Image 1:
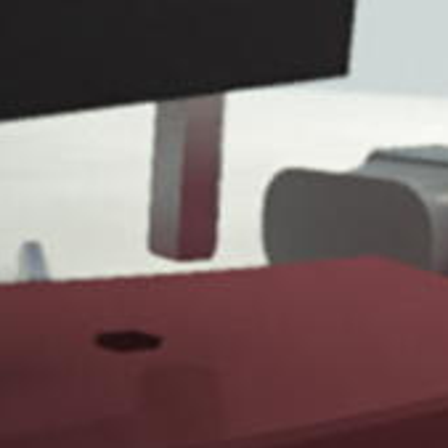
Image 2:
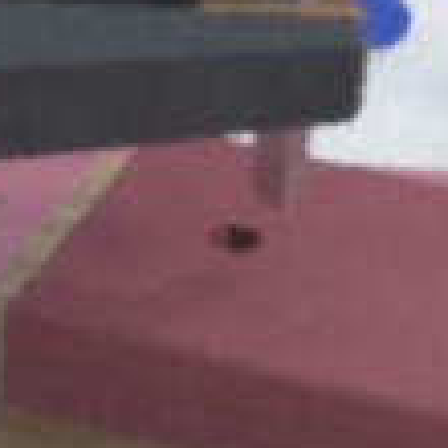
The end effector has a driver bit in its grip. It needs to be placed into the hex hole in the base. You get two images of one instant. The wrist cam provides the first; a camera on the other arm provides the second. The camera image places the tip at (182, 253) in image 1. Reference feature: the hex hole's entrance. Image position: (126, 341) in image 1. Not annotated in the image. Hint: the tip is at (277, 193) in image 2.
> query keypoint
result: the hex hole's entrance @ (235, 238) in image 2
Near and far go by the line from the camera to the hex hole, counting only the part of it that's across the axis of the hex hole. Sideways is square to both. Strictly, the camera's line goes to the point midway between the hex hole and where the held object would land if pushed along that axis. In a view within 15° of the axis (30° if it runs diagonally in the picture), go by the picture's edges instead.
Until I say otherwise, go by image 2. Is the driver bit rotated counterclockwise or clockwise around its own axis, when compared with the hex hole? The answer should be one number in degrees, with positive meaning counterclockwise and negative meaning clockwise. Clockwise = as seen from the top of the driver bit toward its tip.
-2
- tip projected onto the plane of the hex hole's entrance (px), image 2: (272, 252)
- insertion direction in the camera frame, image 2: [-0.06, 0.89, 0.46]
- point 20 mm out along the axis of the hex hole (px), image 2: (247, 81)
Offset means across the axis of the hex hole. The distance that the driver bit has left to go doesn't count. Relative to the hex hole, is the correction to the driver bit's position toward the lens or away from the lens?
Away from the lens
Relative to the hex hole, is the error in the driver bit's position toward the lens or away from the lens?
Toward the lens
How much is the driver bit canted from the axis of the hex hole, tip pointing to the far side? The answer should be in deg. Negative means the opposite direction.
5
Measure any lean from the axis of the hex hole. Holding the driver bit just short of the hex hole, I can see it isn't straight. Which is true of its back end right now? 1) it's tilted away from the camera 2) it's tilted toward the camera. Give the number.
2
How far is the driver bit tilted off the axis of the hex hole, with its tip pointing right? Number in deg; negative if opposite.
1
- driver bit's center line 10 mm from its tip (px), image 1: (189, 137)
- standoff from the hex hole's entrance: 8 mm
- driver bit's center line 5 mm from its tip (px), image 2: (280, 156)
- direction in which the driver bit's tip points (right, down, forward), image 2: [-0.04, 0.85, 0.53]
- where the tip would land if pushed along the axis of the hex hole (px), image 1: (183, 339)
